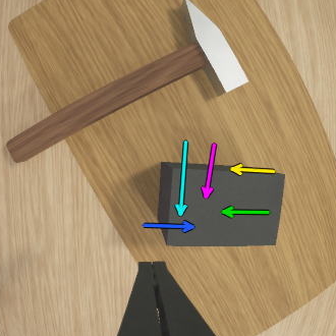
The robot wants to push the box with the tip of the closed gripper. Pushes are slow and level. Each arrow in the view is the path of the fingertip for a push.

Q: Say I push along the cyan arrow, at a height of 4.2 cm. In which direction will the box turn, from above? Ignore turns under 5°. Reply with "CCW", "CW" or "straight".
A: CCW

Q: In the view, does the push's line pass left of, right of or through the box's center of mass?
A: Left of it

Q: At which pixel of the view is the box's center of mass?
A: [214, 200]

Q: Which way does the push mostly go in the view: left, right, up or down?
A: down

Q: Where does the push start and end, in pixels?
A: From [185, 142] to [180, 213]
